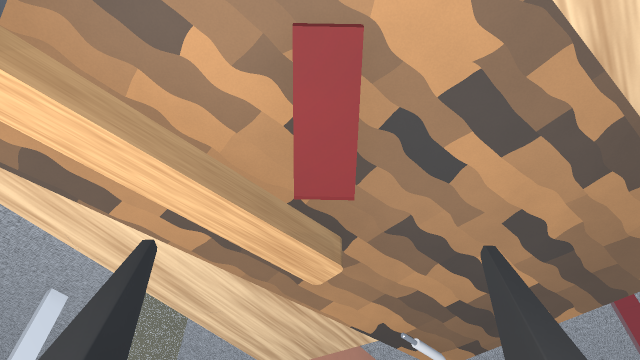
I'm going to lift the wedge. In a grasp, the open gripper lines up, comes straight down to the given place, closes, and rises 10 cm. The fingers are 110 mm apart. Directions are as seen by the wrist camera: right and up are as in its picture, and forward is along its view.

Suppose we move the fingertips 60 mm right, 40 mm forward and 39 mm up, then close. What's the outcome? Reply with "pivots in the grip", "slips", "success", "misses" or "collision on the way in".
collision on the way in

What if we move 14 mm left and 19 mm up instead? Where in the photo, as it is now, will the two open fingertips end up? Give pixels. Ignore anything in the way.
(115, 188) and (441, 194)
